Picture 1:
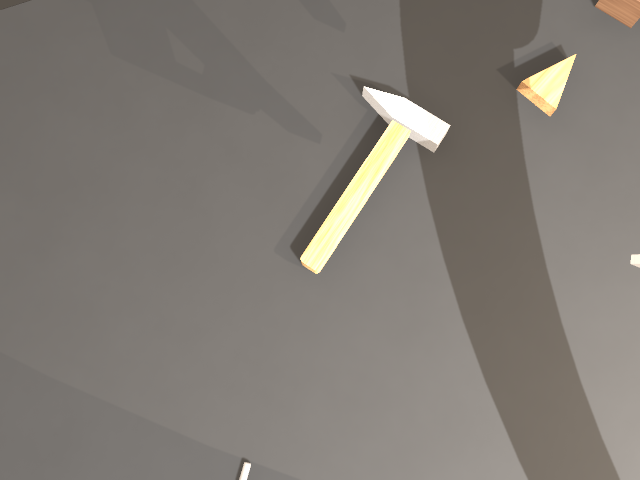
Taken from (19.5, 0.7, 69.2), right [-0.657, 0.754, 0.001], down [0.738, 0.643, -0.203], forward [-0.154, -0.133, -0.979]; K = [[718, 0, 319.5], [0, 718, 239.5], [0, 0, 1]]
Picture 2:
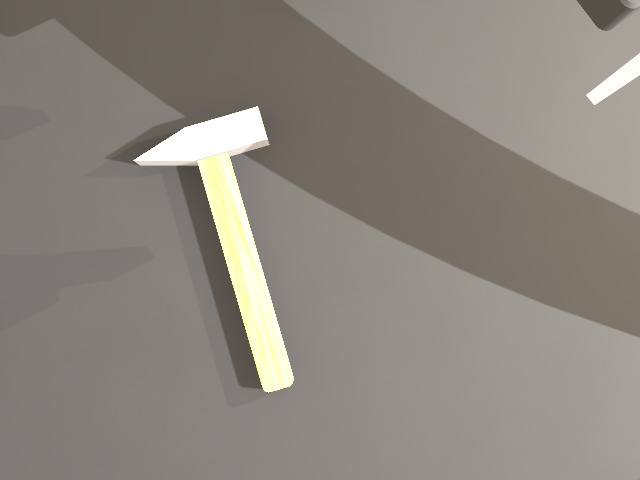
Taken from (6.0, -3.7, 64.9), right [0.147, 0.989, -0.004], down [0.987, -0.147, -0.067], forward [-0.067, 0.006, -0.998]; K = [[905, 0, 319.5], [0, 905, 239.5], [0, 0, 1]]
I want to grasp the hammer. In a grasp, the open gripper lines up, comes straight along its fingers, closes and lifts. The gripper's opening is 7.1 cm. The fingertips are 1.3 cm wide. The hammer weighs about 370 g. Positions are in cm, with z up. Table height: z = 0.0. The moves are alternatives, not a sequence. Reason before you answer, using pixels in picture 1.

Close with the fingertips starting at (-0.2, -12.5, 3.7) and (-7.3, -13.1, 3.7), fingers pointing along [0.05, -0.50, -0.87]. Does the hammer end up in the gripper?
Open fingertips: (351, 139) and (392, 83)
Their height above the table: 3.7 cm
Way in: clear.
Between the pads: nothing. They close 1.1 cm short of it.
Answer: No

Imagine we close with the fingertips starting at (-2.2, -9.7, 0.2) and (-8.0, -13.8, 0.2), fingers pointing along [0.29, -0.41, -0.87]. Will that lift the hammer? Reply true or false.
Open fingertips: (383, 154) and (388, 88)
Their height above the table: 0.2 cm
Way in: a finger hits the hammer at (398, 150).
Answer: false

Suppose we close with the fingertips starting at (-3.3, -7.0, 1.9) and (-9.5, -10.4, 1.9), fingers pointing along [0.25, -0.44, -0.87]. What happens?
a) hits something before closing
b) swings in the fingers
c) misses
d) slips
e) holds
Open fingertips: (413, 157) and (425, 91)
Their height above the table: 1.9 cm
Way in: clear.
The fingers overlap it by 0.9 cm from their tips.
Width at the pads: 3.1 cm
Once gripped, the pads press on it head-on.
Weight: about 370 g
Center of mass: (404, 127)
The pads can hold that.
Answer: e
